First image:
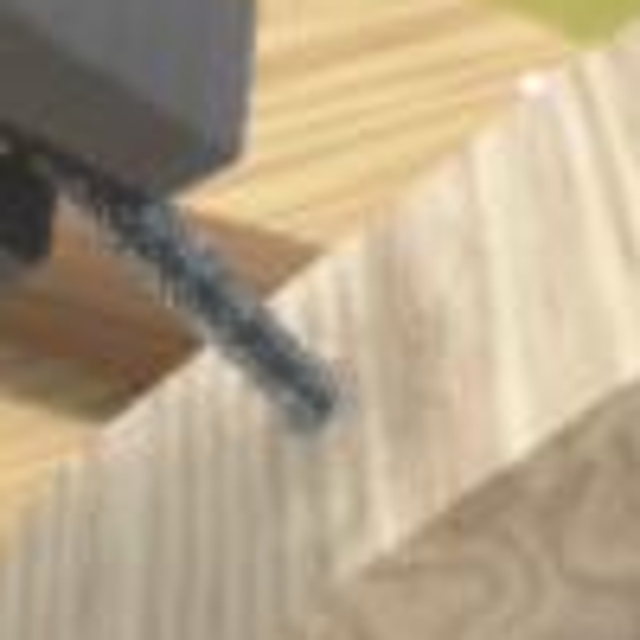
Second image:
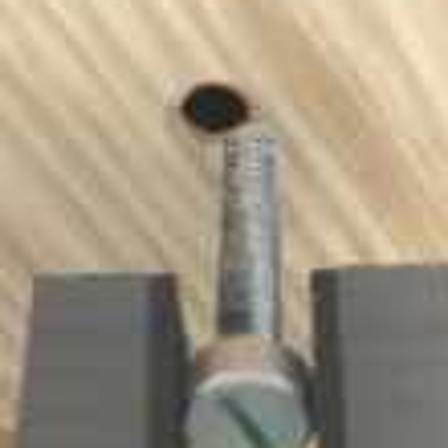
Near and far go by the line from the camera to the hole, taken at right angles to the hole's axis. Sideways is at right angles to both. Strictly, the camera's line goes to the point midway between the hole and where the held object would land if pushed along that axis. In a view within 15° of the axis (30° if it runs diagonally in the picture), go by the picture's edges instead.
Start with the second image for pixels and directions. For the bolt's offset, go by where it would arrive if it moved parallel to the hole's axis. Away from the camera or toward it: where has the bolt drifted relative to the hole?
Away from it
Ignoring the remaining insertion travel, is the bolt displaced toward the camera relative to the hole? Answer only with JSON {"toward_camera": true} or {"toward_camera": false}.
{"toward_camera": false}
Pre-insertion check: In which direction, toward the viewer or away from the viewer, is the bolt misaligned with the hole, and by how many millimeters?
Away from the viewer, 2 mm
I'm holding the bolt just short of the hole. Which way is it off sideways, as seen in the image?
Right.
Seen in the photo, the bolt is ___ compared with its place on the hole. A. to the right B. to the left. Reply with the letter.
A
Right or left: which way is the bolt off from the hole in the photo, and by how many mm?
Right, 3 mm
